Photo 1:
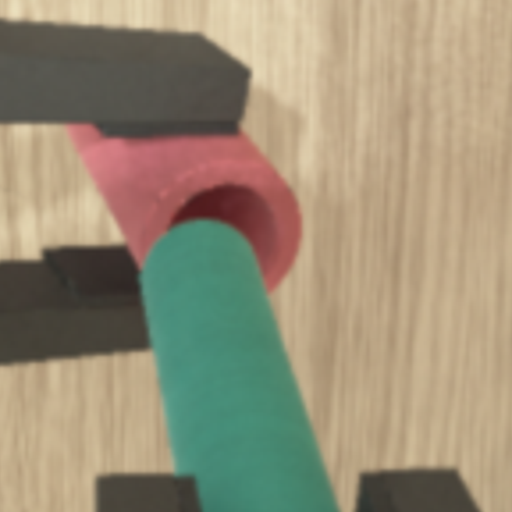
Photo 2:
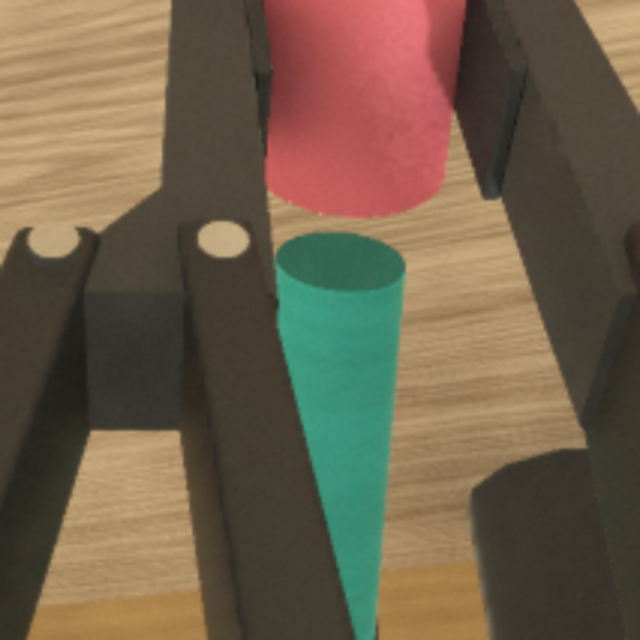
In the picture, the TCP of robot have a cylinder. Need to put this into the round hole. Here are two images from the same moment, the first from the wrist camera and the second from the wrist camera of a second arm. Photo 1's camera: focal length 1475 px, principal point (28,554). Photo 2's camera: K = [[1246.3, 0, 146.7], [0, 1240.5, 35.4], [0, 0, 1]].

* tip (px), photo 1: (199,275)
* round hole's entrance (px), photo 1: (222,241)
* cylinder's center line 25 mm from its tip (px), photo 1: (218,354)
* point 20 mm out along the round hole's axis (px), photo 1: (259,296)
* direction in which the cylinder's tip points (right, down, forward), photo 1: [-0.01, -0.58, 0.82]
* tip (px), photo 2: (340,260)
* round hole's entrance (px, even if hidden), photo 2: (346,164)
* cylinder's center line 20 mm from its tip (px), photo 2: (331,389)
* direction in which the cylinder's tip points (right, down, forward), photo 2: [0.01, -0.95, -0.30]
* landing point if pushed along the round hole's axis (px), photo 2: (345,191)
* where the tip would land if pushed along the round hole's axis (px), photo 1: (180,246)

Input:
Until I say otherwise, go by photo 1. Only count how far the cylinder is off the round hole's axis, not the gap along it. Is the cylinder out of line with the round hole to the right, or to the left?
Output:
left

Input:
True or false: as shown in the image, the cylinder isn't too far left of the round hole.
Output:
False

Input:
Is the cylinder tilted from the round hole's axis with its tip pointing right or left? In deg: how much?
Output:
9 deg right

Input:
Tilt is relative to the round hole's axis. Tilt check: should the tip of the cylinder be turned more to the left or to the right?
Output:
left
